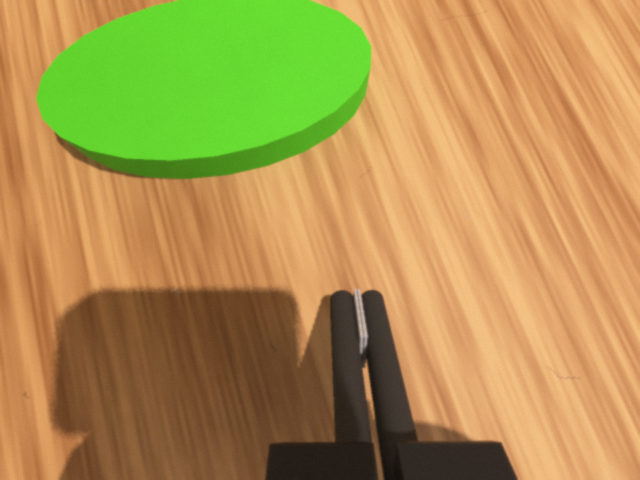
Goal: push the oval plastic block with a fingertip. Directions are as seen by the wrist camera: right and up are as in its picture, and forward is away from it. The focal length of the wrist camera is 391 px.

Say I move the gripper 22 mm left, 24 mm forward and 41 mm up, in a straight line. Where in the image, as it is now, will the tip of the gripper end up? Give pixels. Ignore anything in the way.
(286, 175)

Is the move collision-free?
No
